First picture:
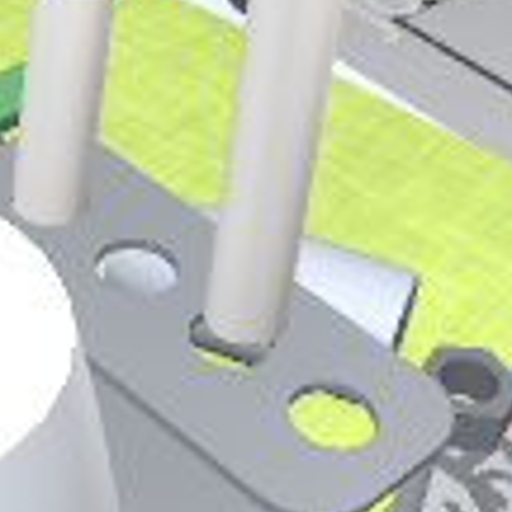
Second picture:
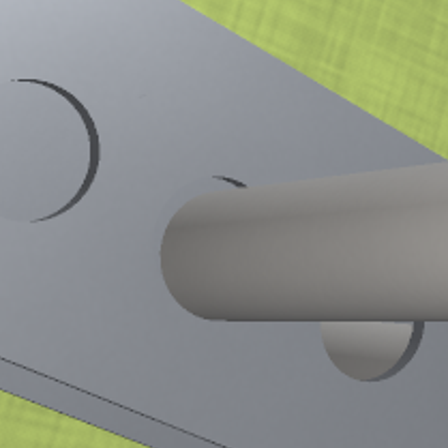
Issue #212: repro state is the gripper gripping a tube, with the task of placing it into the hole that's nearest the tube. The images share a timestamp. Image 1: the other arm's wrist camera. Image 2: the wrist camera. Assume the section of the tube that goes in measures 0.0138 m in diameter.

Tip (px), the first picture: (244, 320)
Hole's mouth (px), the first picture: (231, 337)
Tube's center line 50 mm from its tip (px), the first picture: (283, 80)
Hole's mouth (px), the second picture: (215, 242)
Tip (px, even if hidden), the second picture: (216, 255)
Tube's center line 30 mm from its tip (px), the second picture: (374, 245)
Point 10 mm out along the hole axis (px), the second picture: (260, 242)
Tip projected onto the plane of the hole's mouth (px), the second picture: (203, 255)
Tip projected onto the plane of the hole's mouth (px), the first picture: (242, 334)
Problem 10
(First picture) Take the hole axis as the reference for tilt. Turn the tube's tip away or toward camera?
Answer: toward
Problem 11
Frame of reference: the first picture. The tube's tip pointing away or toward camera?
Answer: away
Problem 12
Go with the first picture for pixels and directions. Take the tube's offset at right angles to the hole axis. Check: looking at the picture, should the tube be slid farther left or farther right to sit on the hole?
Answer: Farther left
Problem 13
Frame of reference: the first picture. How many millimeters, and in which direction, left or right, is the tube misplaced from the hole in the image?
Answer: 2 mm, right
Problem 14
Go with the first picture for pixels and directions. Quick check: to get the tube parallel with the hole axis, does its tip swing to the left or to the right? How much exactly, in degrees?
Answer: Left, 1.6°
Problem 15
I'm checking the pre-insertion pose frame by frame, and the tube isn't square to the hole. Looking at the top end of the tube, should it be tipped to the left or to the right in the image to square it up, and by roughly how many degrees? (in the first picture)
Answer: To the right, about 1.6°
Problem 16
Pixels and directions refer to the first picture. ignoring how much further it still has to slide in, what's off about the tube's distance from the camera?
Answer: it's too far
